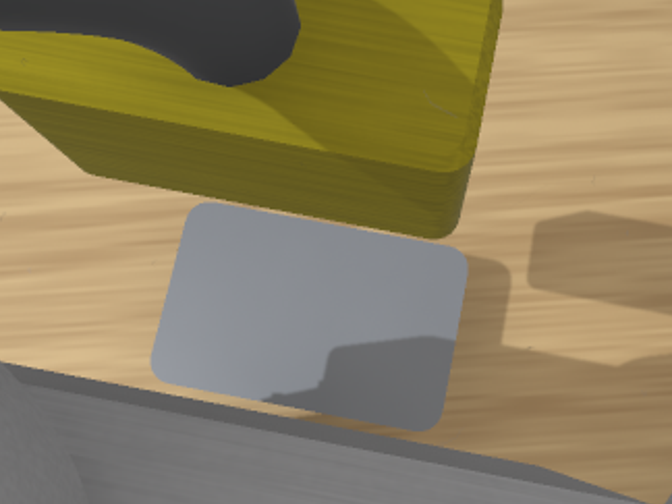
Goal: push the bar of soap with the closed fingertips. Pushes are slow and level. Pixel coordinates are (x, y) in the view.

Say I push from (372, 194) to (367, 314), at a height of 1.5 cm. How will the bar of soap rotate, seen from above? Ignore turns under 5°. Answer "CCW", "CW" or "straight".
CW
